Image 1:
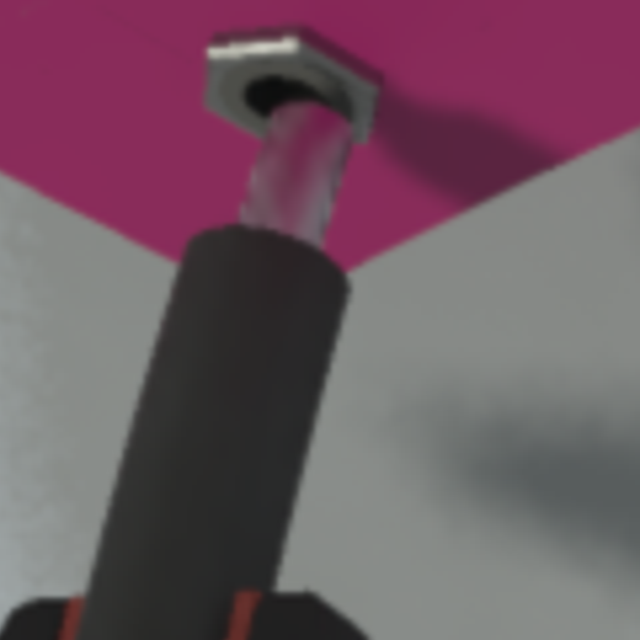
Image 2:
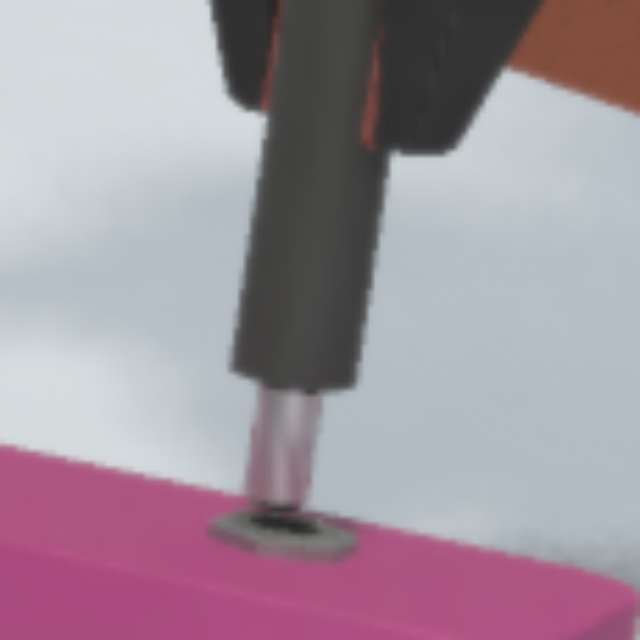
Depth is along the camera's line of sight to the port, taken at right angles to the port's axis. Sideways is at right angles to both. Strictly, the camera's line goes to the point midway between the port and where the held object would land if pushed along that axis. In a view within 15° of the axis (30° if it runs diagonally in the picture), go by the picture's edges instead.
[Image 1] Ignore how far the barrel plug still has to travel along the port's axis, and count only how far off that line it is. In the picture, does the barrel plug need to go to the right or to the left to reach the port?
It needs to go to the left.
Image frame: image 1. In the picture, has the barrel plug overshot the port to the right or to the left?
It has overshot to the right.
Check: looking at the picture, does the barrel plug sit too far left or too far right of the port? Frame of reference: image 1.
Too far right
